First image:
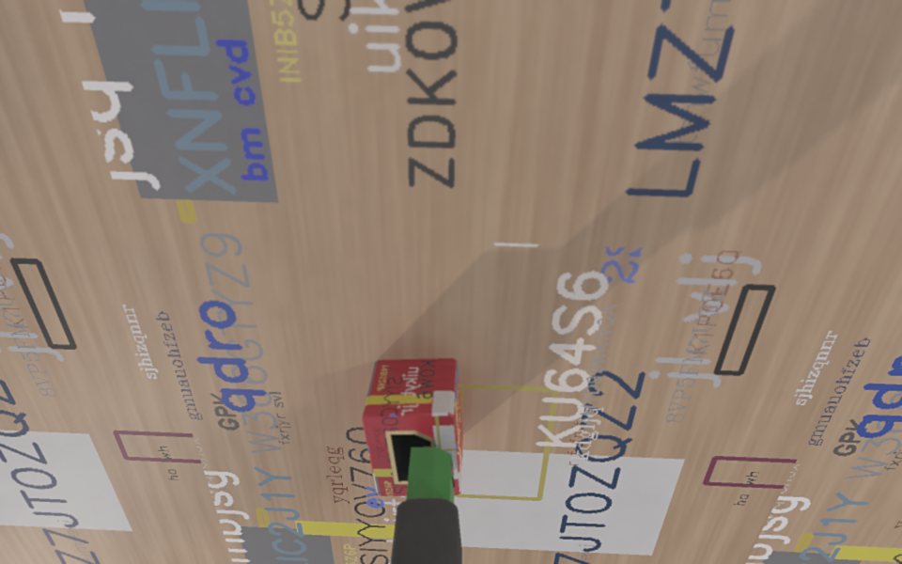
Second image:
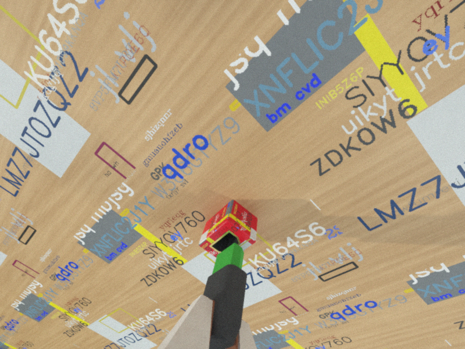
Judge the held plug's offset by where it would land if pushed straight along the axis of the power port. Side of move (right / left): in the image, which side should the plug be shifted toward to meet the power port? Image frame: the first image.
Left
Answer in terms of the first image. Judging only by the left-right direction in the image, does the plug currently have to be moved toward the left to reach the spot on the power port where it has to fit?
Yes
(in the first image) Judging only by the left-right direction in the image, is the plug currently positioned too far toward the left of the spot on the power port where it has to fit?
No
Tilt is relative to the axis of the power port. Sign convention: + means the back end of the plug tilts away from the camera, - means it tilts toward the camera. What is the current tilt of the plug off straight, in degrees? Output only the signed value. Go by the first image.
+2.3
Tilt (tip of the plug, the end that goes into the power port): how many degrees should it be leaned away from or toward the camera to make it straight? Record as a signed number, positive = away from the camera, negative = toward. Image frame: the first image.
2.3°
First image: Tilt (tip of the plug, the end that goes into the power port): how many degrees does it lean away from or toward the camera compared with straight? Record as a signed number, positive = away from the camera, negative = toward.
-2.3°
